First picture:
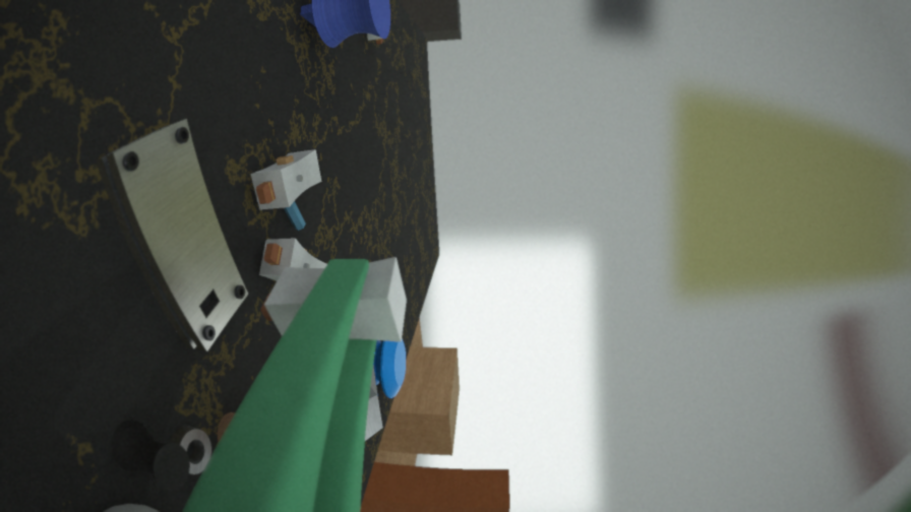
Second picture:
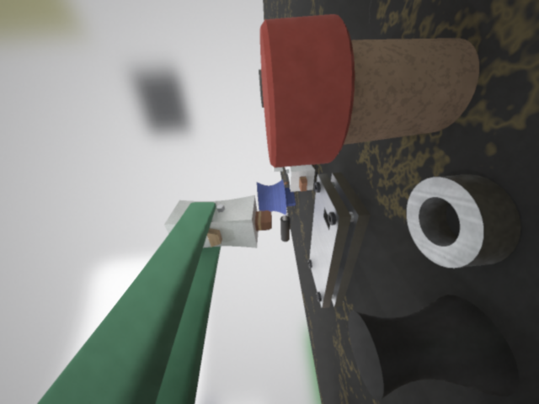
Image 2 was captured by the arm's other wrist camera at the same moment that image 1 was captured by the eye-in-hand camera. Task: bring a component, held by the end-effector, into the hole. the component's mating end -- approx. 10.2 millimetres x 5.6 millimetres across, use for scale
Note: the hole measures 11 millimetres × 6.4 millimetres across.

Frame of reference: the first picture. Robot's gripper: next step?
Swing the component's rear end 5° down in the image and 2° closer to the camera, pivoting on its tip. Roll it 2° clockwise, as seen from its rear end. Move the component 2.2 mm closer to the camera. Then slide it straight in.
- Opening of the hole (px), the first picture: (209, 303)
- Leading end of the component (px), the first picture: (266, 306)
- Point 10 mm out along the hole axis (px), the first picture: (226, 304)
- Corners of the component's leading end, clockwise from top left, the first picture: (268, 294), (272, 303), (265, 318), (260, 309)
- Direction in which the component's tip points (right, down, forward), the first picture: [-1.00, 0.09, 0.04]
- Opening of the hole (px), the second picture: (326, 218)
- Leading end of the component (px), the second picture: (271, 219)
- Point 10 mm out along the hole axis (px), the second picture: (308, 220)
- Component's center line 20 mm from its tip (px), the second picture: (235, 222)
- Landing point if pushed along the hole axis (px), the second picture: (325, 214)
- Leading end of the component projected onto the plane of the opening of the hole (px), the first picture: (213, 302)
